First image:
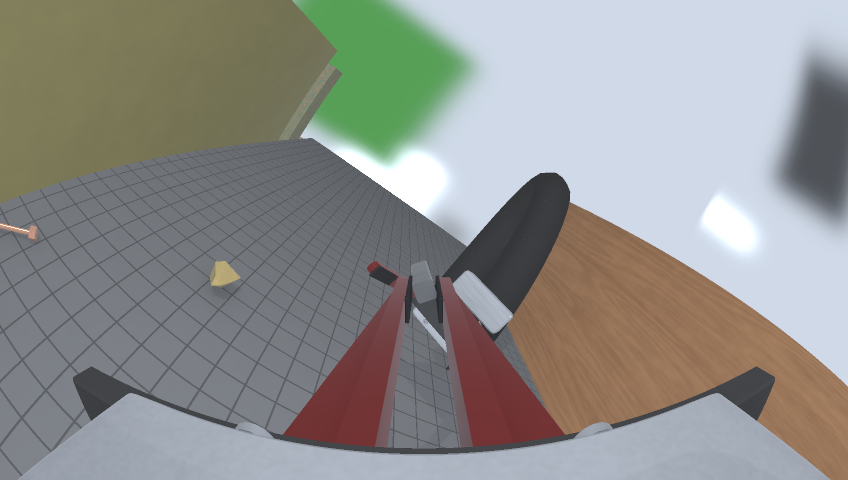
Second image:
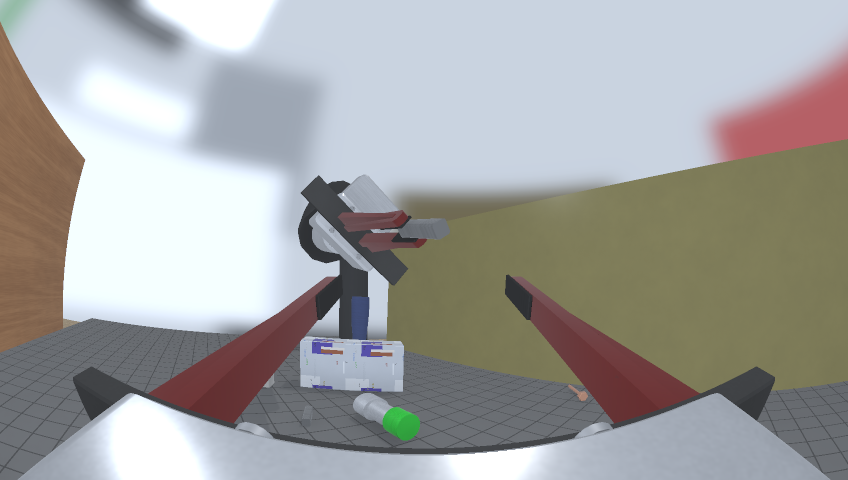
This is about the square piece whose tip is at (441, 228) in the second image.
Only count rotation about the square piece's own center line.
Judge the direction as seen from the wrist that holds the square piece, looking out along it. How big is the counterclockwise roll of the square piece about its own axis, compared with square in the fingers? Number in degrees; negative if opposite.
18.5
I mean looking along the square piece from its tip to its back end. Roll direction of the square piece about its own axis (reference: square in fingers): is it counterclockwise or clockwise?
Clockwise
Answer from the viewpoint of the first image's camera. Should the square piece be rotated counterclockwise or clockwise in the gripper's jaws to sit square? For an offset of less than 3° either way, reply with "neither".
Clockwise
